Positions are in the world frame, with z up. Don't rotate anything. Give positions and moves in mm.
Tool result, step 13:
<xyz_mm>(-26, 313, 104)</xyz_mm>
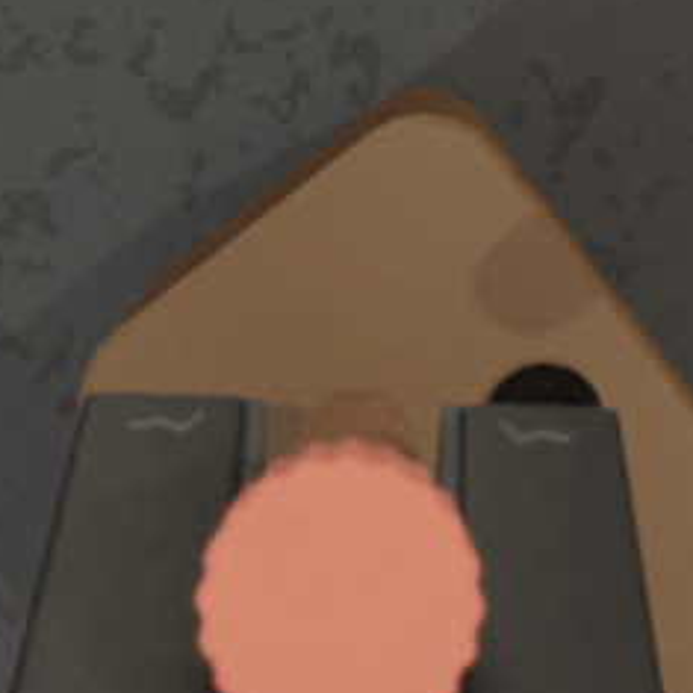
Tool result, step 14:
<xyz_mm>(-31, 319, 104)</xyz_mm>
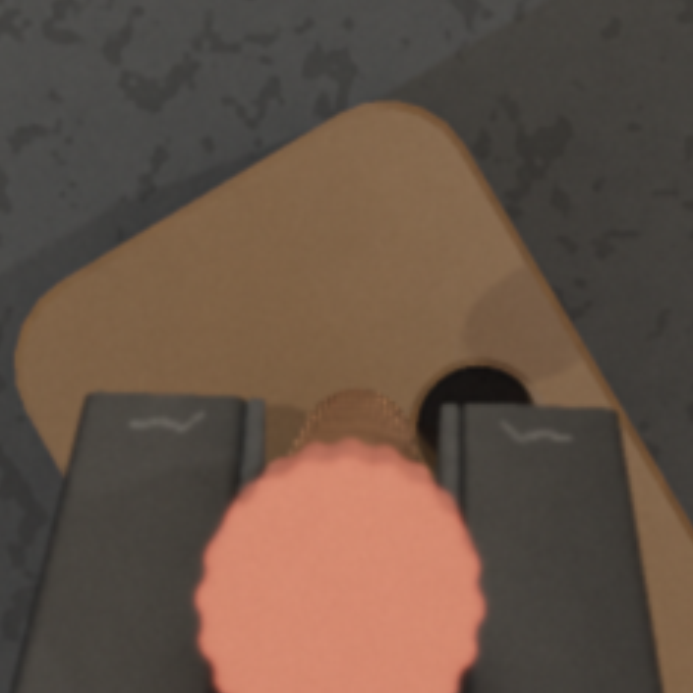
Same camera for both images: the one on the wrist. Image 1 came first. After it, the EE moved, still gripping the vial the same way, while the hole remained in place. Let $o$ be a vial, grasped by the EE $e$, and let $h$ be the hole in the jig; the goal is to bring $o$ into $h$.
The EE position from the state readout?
(-31, 319, 104)

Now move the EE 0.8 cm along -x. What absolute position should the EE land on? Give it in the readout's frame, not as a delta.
(-39, 319, 104)
